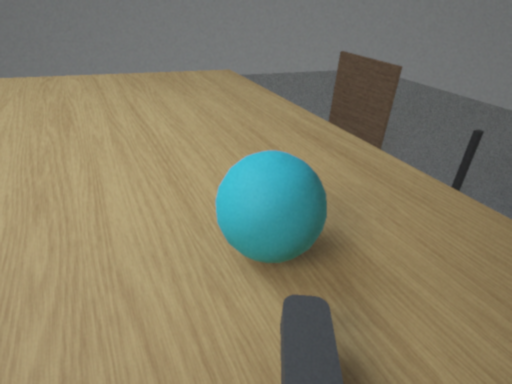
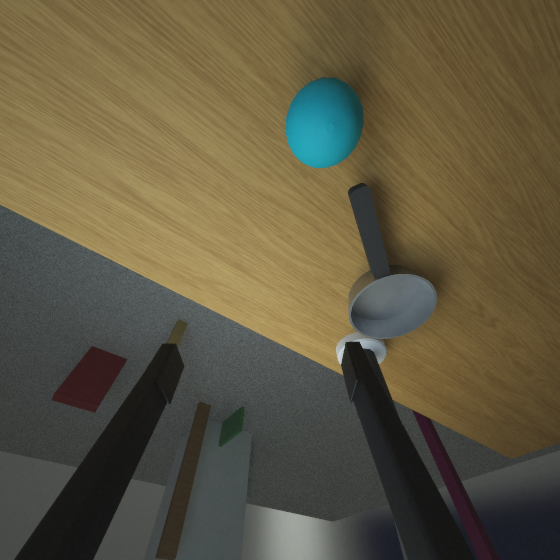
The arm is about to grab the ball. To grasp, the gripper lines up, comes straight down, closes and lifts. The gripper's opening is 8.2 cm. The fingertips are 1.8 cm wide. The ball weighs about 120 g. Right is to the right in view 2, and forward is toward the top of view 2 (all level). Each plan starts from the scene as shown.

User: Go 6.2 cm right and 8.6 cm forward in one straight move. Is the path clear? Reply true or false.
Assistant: true

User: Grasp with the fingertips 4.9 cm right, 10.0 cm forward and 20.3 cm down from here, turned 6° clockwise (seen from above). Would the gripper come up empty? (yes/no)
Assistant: no

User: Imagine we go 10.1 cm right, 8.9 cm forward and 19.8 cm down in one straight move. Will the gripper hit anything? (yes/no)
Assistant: yes
